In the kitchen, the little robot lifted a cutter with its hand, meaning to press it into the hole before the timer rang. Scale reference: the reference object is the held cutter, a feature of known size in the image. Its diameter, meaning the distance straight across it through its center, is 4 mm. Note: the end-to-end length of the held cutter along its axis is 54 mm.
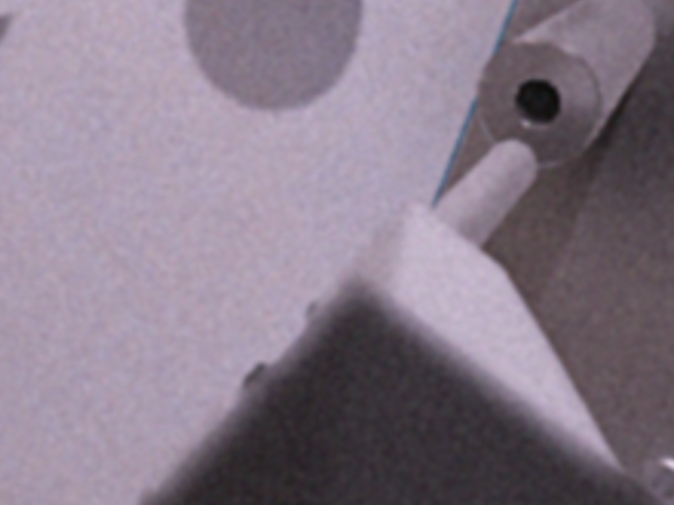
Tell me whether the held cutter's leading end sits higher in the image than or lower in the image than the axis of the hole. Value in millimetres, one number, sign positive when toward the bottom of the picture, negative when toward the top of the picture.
3.1
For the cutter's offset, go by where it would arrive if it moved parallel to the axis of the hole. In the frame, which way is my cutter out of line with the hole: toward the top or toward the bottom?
bottom
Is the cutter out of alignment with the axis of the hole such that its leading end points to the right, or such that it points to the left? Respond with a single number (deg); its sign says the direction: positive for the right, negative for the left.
1
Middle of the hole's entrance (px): (537,102)
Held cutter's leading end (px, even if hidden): (513,164)
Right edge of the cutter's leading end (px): (533,165)
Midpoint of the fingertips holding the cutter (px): (327,363)
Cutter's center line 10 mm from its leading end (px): (482,198)
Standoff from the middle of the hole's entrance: 10.8 mm
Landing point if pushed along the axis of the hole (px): (538,136)
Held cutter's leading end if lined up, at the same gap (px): (512,126)
